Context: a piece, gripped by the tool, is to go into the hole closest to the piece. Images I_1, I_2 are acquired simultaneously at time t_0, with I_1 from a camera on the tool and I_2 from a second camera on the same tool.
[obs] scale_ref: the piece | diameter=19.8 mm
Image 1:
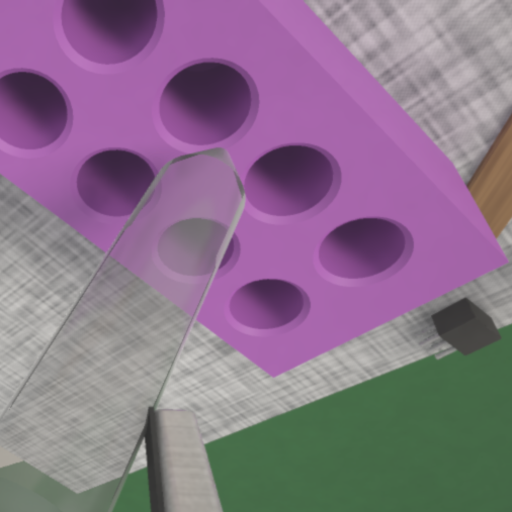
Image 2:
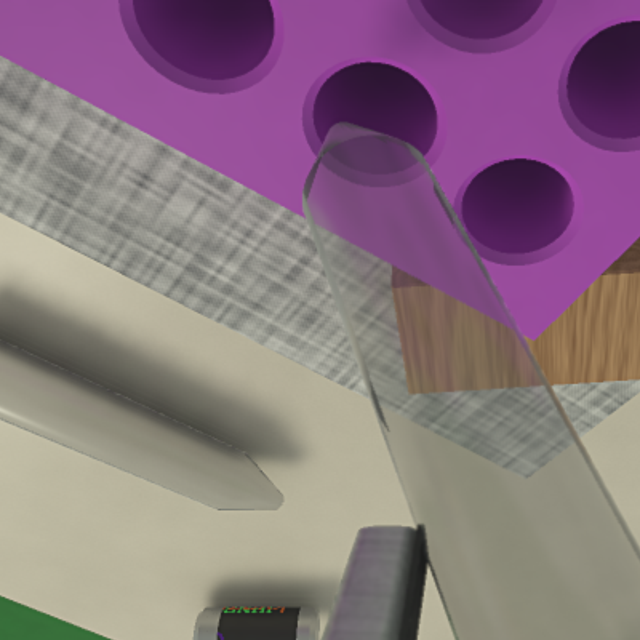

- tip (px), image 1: [219, 157]
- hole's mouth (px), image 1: [204, 108]
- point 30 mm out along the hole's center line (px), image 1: [207, 176]
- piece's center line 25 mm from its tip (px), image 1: [188, 213]
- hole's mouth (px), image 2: [375, 125]
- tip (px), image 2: [342, 136]
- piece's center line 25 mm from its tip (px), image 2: [381, 222]
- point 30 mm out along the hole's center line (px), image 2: [366, 226]
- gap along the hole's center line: 1.3 cm
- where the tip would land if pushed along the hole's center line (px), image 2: [348, 98]
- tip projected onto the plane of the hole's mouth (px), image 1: [217, 130]

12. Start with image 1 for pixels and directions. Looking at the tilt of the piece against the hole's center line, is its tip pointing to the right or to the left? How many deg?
16° right

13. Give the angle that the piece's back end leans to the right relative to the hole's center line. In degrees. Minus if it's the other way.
-16

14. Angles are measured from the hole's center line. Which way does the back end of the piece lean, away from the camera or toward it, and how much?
Toward the camera, 5 degrees.

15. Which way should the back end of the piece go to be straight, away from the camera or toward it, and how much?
Away from the camera, 5 degrees.

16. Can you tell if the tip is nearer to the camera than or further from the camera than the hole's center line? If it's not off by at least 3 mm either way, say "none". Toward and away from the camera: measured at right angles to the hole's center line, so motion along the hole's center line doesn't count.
further
